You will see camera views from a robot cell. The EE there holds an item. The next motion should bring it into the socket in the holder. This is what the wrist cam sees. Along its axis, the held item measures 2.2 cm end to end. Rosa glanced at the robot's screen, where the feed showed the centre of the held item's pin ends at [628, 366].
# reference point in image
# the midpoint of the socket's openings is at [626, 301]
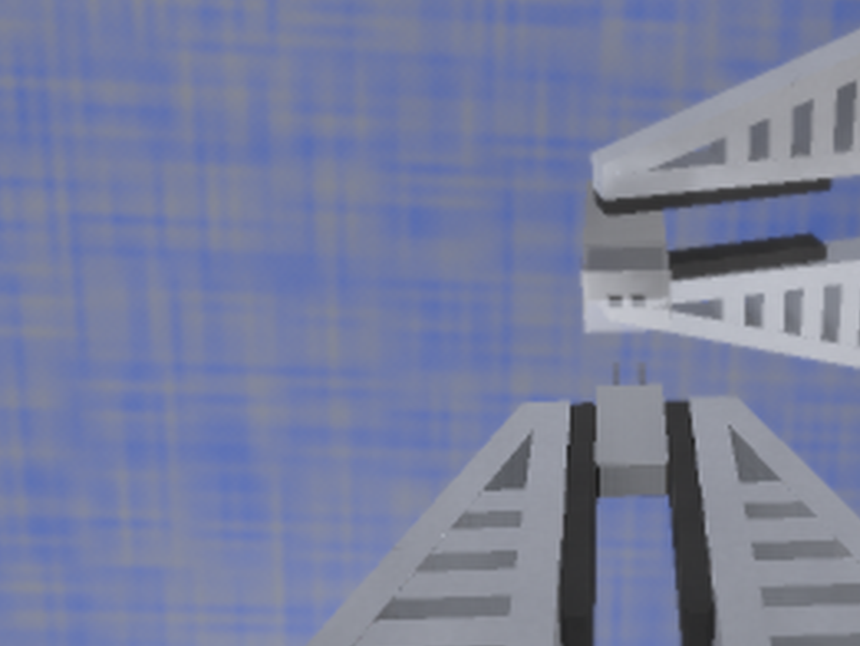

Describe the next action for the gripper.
It's lined up and straight, so guide it straight in.
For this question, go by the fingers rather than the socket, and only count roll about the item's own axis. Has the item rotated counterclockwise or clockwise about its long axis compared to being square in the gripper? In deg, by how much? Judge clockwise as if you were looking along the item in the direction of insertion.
Hard to tell from this view: somewhere between 22 deg clockwise and 6 deg counterclockwise. I'd look again from closer, or from another side.
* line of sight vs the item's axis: 26 deg
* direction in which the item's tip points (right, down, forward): [-0.03, -0.53, 0.85]
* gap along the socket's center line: 16.4 mm
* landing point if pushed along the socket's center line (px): [626, 301]
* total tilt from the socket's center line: 0 deg
